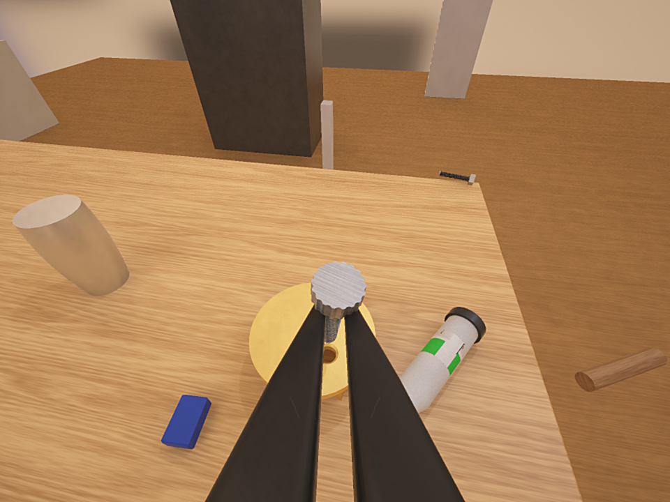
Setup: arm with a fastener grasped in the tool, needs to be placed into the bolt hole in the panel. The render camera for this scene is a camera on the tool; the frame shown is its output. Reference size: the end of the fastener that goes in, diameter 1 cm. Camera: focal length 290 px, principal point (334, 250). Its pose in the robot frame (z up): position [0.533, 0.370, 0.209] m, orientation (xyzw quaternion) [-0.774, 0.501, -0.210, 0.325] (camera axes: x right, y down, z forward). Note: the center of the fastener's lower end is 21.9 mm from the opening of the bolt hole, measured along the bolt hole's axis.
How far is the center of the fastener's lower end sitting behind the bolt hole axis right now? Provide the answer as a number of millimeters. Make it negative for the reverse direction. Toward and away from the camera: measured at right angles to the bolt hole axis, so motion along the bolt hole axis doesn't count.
0.4
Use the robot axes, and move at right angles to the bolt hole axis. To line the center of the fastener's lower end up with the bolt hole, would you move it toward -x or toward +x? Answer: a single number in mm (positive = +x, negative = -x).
-0.8
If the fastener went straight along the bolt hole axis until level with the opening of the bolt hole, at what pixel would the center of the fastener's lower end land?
(328, 352)
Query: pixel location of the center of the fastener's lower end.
(328, 335)
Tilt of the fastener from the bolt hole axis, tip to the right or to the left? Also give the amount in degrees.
5° left
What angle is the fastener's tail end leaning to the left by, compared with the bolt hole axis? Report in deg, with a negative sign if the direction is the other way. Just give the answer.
-5
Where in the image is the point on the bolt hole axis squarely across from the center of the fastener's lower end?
(326, 335)
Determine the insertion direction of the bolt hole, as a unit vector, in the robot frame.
[0.00, 0.00, -1.00]
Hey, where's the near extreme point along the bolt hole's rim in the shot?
(327, 362)
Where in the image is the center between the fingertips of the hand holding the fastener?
(335, 301)
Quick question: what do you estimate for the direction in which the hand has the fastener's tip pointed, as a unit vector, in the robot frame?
[0.07, 0.14, -0.99]
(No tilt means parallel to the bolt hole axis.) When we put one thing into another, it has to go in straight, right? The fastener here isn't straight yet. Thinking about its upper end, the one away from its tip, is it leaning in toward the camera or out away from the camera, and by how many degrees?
In toward the camera, 7 degrees.
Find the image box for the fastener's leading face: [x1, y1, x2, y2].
[320, 327, 336, 343]
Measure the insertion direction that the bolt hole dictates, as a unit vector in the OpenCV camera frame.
[0.00, 0.71, 0.70]
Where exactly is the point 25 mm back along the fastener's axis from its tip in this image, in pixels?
(332, 316)
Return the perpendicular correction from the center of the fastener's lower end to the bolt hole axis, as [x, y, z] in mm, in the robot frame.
[-0.8, 0.8, 0.0]
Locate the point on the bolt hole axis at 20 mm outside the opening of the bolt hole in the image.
(326, 337)
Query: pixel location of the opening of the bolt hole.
(327, 353)
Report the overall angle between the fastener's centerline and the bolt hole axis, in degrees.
9
